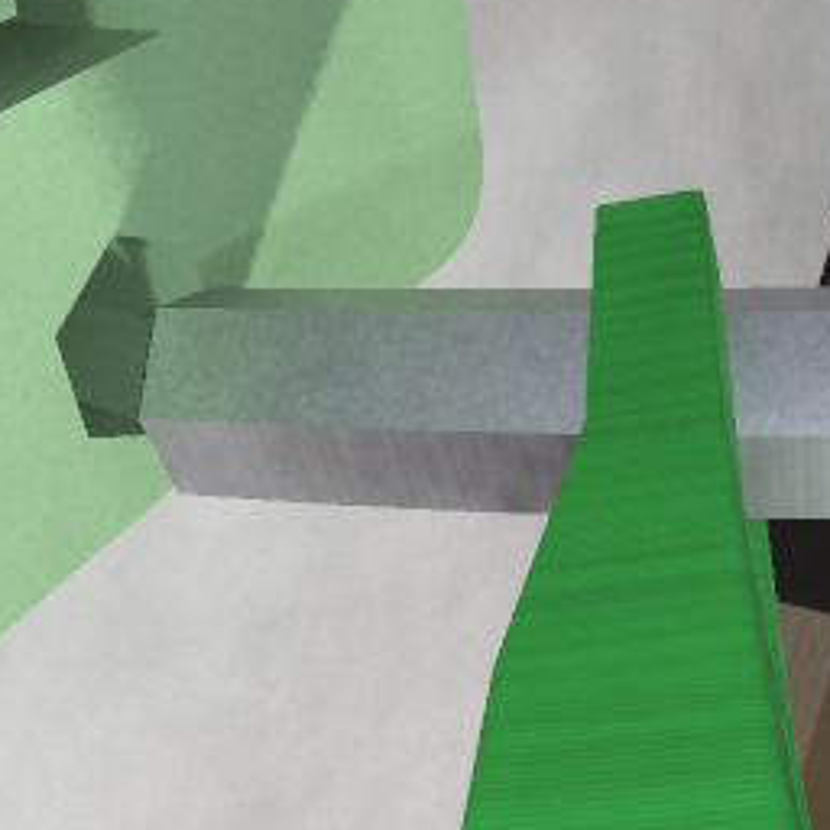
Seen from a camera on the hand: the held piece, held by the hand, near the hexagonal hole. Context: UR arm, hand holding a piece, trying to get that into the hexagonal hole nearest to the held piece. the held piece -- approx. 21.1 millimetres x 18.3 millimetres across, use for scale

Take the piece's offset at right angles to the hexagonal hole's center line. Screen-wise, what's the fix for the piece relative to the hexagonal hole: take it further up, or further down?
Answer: Take it further up on the screen.
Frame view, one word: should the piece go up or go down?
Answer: up
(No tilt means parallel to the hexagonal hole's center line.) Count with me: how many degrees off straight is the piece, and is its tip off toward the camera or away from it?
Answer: 14 degrees, toward the camera.
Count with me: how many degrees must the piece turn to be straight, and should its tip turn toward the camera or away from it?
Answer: 14 degrees, away from the camera.
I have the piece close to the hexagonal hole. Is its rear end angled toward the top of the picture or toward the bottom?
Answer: Top
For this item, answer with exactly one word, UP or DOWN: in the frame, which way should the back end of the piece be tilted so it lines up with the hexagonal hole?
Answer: DOWN
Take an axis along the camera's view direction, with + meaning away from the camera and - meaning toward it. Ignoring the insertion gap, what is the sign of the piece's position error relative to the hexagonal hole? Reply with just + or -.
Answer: +
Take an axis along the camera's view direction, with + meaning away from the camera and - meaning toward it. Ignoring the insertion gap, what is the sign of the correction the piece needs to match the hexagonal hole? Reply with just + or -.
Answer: -
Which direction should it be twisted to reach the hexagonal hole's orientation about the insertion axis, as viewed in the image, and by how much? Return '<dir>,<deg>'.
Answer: clockwise,11
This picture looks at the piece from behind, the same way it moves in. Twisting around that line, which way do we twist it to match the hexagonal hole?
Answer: Clockwise.
